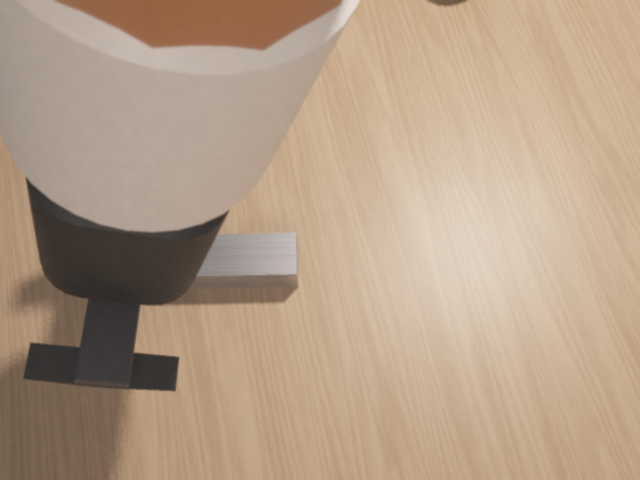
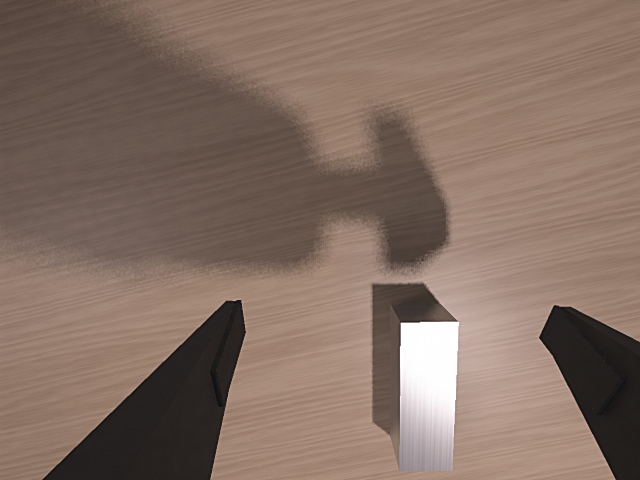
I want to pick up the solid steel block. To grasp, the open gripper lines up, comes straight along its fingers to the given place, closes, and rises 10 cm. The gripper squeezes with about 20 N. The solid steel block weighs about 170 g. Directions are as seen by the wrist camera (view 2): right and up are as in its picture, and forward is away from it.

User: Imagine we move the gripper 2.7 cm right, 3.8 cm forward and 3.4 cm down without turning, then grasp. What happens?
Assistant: It's held firmly, and lifts cleanly.

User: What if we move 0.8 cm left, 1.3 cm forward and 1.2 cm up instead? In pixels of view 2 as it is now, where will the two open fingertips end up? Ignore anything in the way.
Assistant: (229, 269) and (492, 274)

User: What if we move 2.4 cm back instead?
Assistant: (217, 342) and (625, 350)

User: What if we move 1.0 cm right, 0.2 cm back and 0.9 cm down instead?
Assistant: (280, 351) and (589, 357)

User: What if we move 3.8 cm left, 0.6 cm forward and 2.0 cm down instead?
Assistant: (119, 380) and (401, 385)

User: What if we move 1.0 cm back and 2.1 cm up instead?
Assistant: (233, 240) and (574, 245)

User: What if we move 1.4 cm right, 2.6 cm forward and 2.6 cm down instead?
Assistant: (299, 373) and (534, 377)

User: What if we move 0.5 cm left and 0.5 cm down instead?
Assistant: (226, 335) and (527, 341)
